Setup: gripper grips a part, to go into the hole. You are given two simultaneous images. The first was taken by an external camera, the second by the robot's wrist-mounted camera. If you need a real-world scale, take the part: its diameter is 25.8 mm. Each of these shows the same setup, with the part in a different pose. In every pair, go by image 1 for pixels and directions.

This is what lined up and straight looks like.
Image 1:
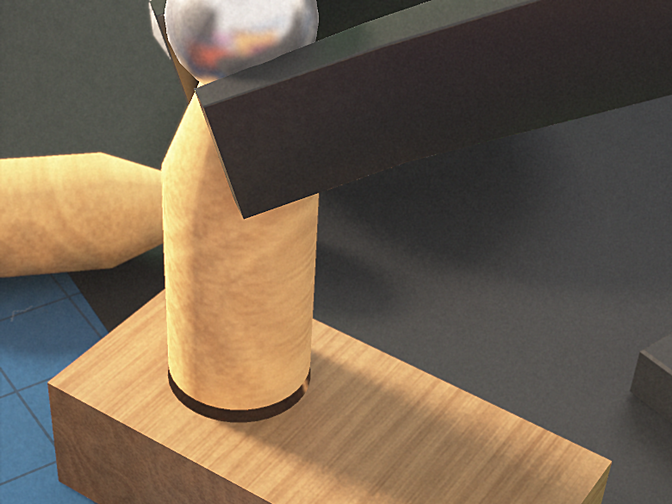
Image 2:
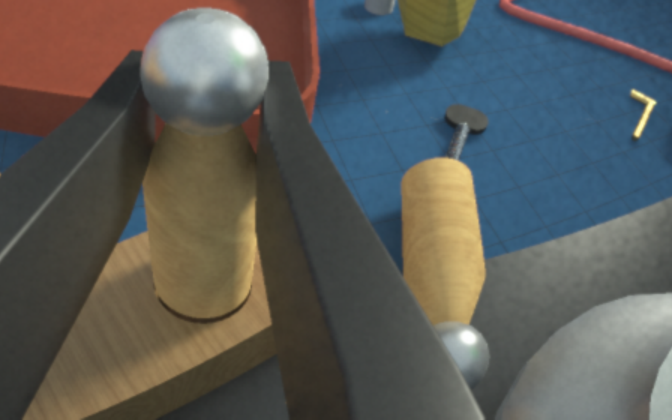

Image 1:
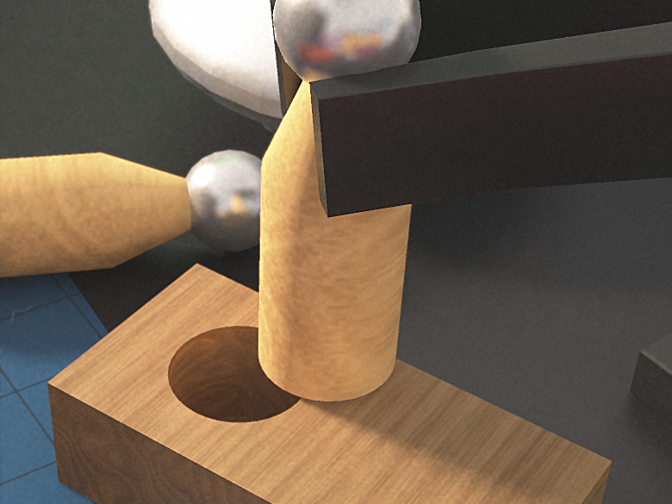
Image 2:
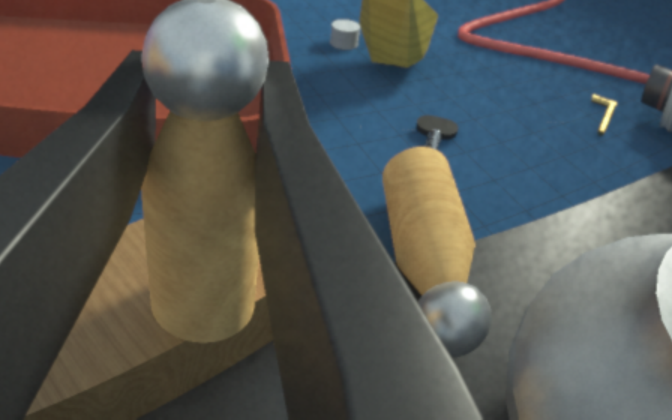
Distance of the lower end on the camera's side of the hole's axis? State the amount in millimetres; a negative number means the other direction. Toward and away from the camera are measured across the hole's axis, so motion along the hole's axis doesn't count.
-5.2

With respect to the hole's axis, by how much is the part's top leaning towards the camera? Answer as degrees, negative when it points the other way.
0
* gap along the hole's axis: 0.2 mm

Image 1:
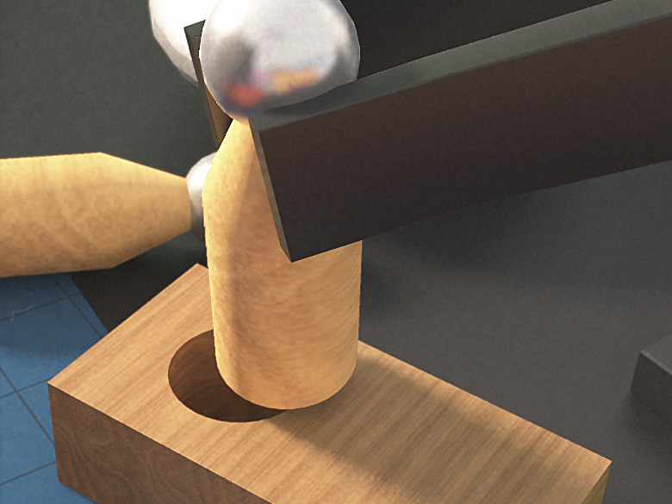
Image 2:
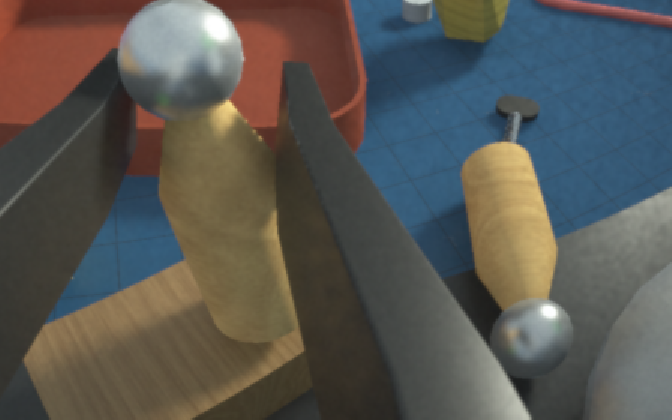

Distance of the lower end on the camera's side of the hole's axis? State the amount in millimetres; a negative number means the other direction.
-0.3

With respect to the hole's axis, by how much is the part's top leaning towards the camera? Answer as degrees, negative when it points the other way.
+10
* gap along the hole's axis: 4.7 mm

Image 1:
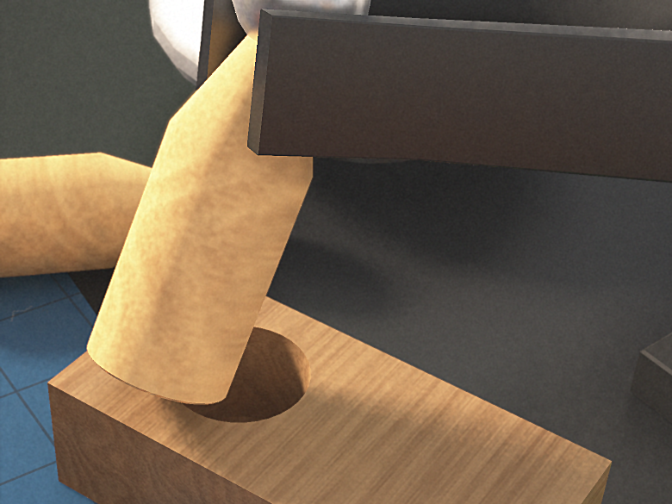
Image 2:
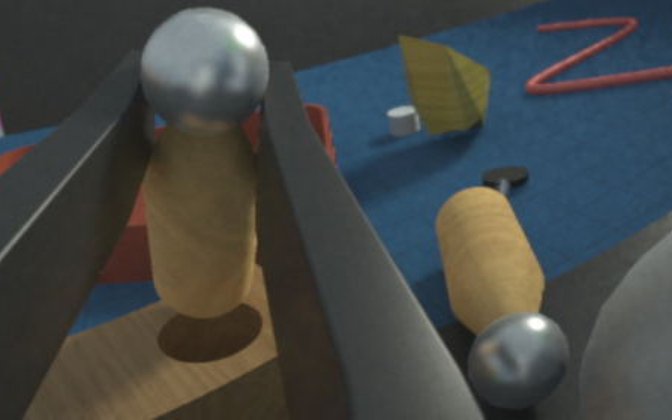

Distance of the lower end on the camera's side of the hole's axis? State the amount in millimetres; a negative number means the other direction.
+6.4

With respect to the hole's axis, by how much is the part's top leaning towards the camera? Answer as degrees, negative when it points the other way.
-24
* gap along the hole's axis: 6.6 mm

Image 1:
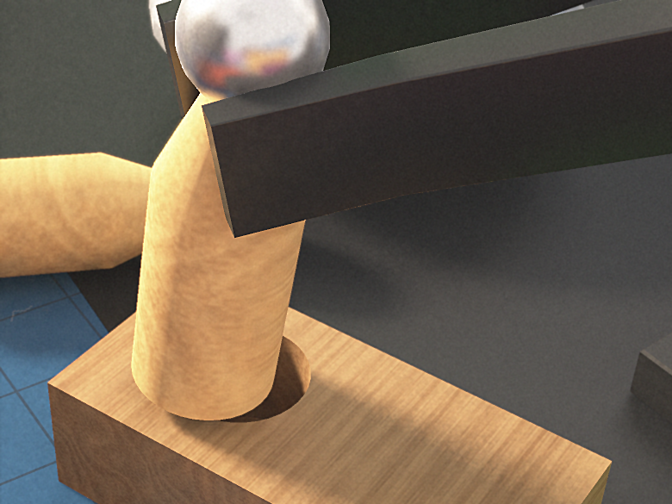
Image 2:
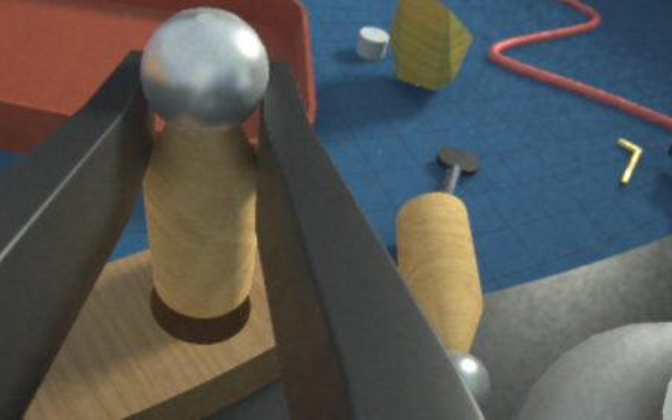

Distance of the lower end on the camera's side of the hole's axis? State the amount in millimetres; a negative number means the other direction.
+2.1

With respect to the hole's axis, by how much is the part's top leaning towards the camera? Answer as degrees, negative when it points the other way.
+2
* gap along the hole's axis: 2.6 mm
